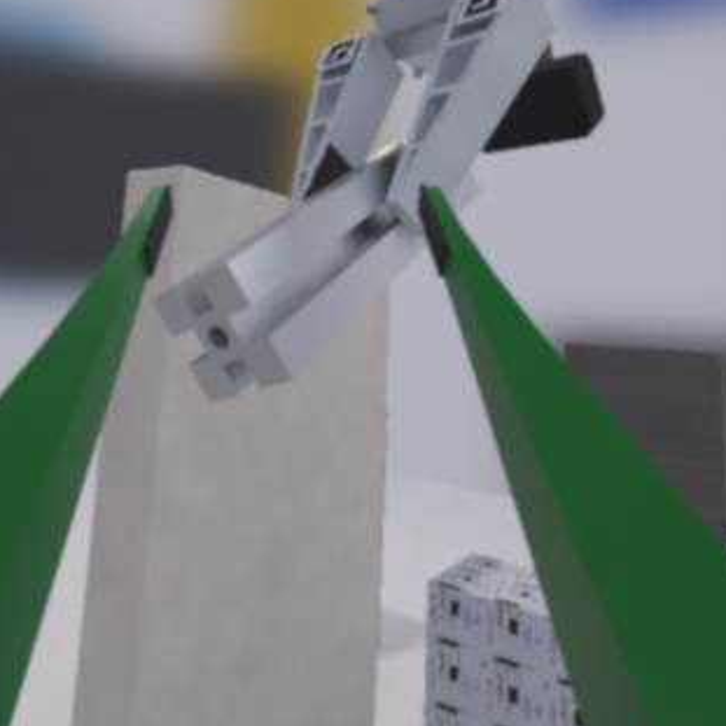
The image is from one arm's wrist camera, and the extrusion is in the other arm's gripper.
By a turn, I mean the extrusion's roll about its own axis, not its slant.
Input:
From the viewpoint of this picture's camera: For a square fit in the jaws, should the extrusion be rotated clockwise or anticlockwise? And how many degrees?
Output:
13 deg clockwise

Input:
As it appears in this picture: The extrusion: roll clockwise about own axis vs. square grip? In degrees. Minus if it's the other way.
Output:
-13
